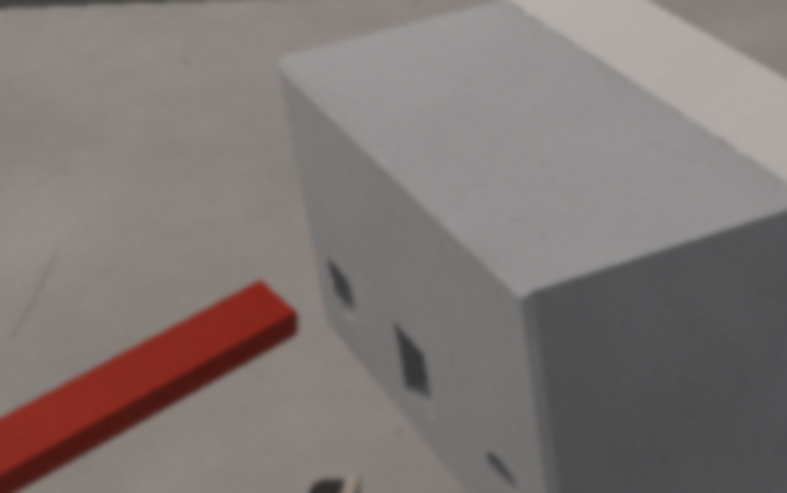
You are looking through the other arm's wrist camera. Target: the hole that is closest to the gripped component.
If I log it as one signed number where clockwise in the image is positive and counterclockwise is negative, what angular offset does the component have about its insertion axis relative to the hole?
23°
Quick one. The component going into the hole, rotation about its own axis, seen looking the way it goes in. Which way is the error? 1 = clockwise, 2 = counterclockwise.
1
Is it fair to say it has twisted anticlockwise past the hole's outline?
No
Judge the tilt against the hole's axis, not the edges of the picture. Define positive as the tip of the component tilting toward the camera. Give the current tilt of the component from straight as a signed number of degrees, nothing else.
-18
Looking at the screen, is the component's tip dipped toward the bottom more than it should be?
No
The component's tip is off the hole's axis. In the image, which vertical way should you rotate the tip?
Down
